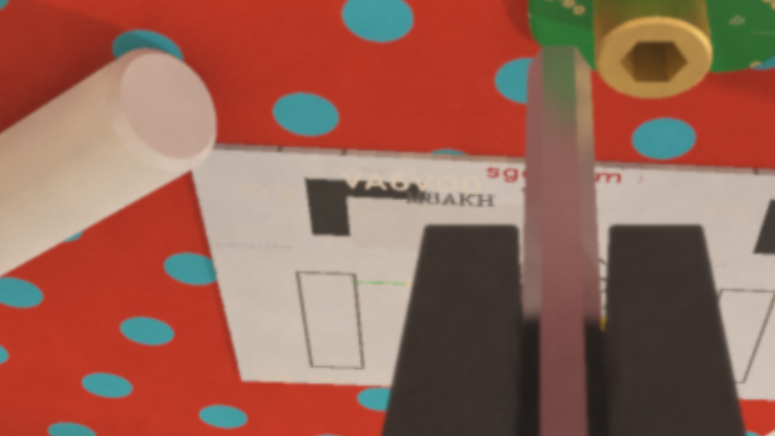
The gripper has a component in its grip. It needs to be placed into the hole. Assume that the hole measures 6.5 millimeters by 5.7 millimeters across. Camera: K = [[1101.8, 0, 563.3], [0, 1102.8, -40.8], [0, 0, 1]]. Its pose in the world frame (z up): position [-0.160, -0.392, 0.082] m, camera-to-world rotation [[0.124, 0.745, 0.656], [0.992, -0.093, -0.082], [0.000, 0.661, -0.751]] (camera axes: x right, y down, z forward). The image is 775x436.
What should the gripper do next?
Tilt the component's back end 7 degrees farther from the camera, pivoting on its leading end. Shift the component 9.0 mm right and 0.6 mm farther from the camera. Then slide it straight in.
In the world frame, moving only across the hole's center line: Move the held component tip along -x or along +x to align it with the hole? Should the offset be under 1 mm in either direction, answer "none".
+x
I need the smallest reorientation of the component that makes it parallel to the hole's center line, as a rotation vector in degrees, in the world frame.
[2, 7, 0]
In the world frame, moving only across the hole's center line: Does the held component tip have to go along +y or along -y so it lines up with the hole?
+y
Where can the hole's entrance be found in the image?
(653, 62)
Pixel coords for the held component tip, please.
(558, 64)
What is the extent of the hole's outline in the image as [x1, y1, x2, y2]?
[621, 40, 686, 82]
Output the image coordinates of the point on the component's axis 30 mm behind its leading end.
(562, 331)
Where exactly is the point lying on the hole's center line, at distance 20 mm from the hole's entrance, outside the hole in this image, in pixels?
(669, 242)
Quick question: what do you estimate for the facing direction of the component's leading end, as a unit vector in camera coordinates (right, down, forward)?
[-0.01, -0.56, 0.83]
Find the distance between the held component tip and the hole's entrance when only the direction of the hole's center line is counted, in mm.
0.4 mm
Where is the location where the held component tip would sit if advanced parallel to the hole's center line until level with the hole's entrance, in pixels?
(558, 61)
